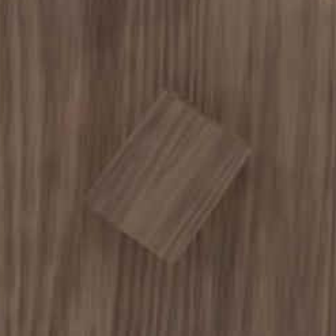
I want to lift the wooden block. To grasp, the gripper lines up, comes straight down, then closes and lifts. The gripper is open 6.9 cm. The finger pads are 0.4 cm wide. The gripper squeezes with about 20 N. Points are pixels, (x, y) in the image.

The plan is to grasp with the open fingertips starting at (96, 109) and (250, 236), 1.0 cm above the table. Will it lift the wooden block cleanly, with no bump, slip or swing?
Yes
